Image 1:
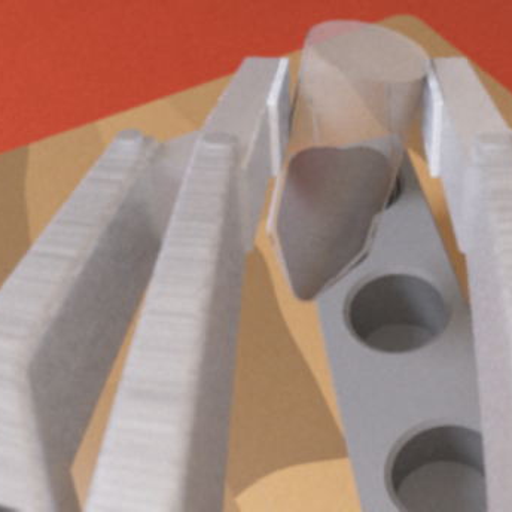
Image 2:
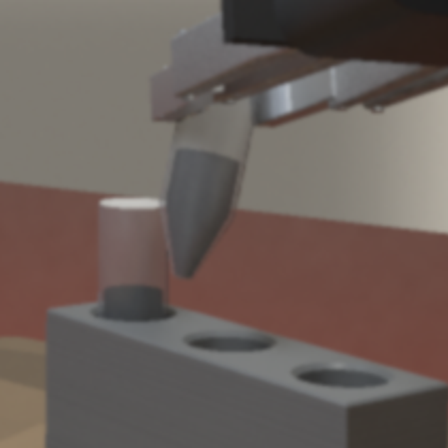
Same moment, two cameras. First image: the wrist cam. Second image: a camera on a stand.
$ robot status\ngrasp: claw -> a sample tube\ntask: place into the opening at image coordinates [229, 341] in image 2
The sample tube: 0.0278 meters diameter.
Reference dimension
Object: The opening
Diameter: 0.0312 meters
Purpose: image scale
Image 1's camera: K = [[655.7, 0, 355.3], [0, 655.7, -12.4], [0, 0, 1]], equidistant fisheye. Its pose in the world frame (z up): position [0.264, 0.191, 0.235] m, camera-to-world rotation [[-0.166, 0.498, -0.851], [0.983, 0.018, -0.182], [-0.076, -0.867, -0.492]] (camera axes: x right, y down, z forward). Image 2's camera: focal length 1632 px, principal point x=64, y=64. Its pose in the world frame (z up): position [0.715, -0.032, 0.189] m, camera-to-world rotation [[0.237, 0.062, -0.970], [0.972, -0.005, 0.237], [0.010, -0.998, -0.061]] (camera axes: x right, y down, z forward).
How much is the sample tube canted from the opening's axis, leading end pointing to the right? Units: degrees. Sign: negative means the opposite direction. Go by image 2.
-11

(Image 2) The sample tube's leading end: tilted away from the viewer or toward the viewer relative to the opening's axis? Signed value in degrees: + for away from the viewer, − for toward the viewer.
-16

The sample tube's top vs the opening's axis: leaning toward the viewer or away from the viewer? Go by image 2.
Away

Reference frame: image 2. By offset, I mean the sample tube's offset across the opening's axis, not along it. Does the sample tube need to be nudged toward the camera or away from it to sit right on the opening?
Away from it

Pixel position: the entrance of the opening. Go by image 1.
x=397, y=308

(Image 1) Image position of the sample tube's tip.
x=303, y=294

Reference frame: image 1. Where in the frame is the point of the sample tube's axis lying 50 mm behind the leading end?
x=340, y=158

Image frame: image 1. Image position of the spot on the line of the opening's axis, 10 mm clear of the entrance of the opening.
x=396, y=291

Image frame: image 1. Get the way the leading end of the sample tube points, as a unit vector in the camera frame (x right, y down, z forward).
[-0.22, 0.91, 0.35]

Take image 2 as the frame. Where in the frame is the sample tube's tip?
x=182, y=278

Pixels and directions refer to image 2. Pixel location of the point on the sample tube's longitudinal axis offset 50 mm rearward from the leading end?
x=210, y=143

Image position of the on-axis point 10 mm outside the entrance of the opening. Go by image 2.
x=229, y=314

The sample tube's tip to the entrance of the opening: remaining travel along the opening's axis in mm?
27.3 mm

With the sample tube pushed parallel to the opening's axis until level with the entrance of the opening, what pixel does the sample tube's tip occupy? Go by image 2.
x=181, y=353

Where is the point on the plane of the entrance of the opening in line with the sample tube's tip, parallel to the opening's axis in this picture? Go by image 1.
x=315, y=341

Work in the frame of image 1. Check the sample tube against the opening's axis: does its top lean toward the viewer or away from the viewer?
Away
